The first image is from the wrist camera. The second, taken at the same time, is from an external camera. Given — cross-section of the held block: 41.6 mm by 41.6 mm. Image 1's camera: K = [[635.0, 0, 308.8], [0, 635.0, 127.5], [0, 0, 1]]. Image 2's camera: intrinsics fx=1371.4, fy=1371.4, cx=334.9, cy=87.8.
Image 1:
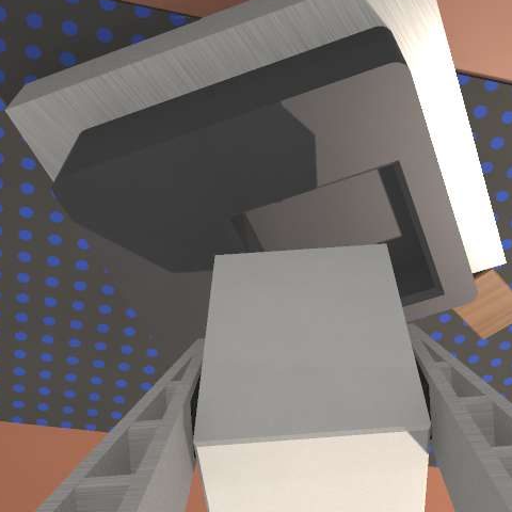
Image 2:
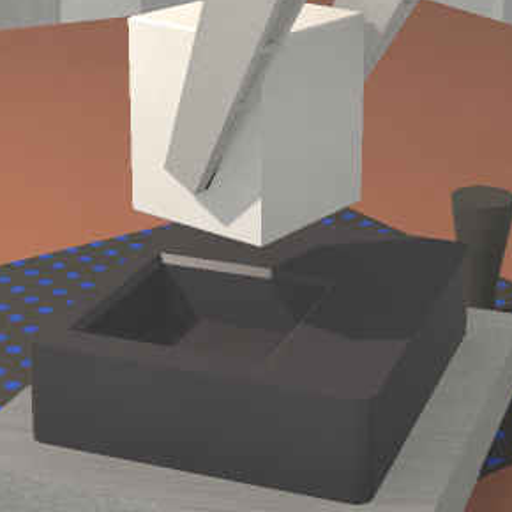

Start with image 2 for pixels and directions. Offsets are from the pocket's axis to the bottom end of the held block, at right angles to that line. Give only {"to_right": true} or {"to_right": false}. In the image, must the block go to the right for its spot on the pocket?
{"to_right": false}

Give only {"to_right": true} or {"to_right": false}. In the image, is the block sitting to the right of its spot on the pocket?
{"to_right": true}

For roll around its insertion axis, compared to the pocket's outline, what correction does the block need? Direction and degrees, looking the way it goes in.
Counterclockwise 17°

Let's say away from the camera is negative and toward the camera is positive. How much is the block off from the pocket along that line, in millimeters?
-5.3 mm

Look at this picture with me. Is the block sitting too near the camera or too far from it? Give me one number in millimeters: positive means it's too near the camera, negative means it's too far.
-5.3 mm

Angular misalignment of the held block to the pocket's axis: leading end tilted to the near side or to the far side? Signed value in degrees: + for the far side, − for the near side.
0

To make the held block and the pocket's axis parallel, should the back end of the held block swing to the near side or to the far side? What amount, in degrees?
0°

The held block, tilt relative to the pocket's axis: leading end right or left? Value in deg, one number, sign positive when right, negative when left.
0

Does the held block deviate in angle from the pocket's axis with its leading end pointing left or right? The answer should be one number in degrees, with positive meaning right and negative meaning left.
0
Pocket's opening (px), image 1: (337, 258)
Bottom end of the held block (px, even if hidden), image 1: (304, 310)
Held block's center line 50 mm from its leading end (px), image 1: (317, 503)
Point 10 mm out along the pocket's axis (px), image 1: (340, 281)
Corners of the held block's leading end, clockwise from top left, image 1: (218, 255), (383, 244), (381, 359), (234, 370)
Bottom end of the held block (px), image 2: (248, 206)
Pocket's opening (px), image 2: (209, 302)
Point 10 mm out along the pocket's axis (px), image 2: (208, 266)
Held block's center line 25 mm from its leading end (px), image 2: (248, 113)
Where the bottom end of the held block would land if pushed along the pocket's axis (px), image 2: (248, 293)
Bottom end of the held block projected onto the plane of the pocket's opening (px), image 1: (301, 249)
